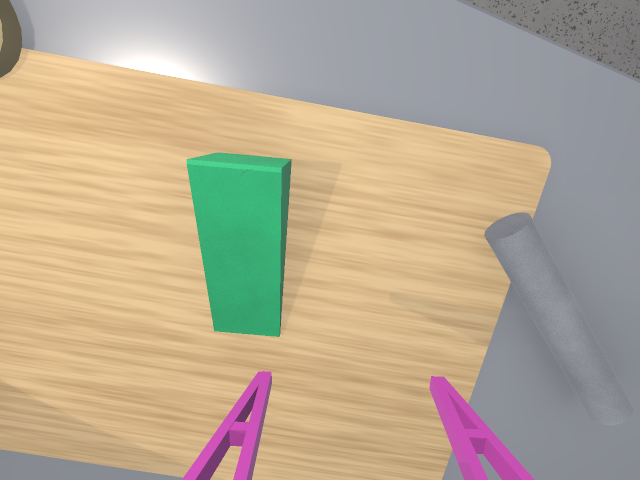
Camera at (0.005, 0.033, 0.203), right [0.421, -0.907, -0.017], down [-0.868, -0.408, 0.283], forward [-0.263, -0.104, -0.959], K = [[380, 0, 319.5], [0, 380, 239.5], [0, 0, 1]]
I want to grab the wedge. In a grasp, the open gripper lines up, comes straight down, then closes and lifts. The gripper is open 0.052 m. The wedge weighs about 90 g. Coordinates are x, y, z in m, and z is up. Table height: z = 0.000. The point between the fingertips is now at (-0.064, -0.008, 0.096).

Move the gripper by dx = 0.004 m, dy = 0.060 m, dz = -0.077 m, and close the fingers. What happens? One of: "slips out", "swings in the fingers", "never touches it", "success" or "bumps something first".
success

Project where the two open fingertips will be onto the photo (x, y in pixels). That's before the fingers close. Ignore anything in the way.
(187, 230) and (290, 233)

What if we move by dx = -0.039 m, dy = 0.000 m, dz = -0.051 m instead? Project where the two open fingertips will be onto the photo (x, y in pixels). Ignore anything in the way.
(255, 373) and (362, 376)

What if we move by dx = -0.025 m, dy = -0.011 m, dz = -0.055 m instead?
(289, 355) and (395, 358)

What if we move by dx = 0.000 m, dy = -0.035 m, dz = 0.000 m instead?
(365, 415) and (519, 420)

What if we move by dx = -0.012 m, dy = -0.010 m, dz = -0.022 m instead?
(290, 375) and (422, 379)

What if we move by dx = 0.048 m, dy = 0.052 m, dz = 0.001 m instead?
(164, 179) and (351, 184)

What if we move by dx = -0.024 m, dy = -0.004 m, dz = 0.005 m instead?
(252, 448) and (408, 453)

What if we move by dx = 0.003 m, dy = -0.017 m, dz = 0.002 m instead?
(323, 392) and (483, 397)

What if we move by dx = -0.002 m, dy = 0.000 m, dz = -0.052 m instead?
(285, 311) and (398, 314)
